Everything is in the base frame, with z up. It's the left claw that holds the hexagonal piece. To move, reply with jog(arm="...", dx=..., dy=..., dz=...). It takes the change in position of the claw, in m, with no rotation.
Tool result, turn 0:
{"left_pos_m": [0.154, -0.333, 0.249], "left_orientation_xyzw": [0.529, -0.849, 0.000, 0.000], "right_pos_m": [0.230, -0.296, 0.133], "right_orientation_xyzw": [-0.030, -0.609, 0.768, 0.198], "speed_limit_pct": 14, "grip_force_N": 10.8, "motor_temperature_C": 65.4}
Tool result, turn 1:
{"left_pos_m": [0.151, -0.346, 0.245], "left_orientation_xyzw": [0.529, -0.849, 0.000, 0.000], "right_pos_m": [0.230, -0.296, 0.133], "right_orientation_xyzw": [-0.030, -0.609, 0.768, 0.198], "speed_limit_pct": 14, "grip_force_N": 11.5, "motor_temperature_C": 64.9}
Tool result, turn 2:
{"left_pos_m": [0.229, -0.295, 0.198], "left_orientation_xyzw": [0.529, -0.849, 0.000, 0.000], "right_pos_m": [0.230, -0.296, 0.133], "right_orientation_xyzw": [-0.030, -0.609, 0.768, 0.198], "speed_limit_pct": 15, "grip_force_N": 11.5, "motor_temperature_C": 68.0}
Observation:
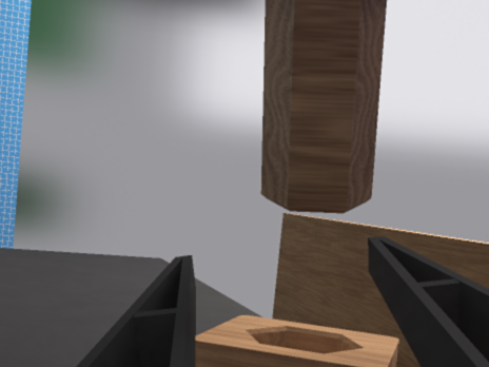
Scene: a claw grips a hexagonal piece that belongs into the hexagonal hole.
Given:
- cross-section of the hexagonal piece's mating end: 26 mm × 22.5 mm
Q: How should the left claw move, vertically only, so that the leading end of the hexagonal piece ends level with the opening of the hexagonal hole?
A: jog(arm="left", dx=0.000, dy=0.000, dz=-0.033)
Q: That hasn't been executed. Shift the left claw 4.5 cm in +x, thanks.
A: jog(arm="left", dx=0.045, dy=0.000, dz=0.000)
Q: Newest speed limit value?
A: 15%
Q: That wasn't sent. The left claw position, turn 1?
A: [0.151, -0.346, 0.245]
